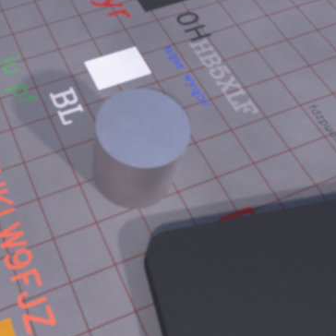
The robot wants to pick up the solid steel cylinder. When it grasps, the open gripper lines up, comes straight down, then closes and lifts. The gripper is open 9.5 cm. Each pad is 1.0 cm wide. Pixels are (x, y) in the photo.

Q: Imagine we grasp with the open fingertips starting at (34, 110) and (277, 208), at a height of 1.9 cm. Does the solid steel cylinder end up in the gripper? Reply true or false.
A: true
